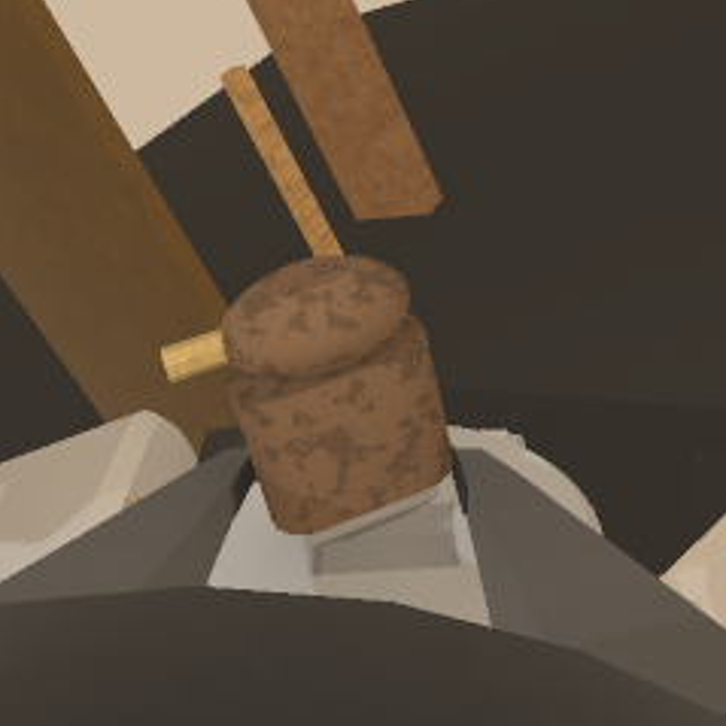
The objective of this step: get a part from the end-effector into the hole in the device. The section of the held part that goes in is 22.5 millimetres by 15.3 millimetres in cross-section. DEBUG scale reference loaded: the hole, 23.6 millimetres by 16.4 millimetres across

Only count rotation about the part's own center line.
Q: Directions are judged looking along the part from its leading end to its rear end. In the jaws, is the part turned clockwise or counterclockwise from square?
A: clockwise
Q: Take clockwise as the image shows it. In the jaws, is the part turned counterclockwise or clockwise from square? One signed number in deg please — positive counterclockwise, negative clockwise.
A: 18
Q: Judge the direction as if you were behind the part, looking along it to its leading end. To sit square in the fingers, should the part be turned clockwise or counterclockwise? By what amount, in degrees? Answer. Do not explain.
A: clockwise, 18°
